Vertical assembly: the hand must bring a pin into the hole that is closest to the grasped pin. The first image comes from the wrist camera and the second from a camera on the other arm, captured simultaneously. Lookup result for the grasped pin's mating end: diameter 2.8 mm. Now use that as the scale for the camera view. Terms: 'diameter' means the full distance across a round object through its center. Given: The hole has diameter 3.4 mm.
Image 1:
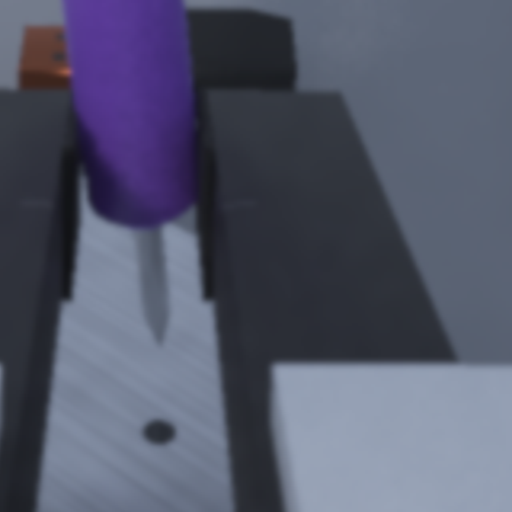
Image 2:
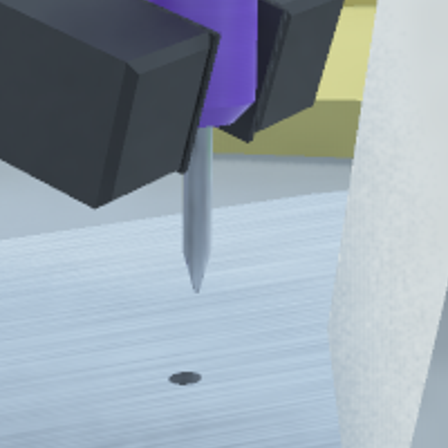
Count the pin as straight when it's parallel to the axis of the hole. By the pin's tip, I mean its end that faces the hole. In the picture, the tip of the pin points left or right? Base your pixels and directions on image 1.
right

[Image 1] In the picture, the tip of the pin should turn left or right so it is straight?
left

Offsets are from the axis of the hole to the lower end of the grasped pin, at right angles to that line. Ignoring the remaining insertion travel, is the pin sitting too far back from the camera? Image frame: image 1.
Yes.
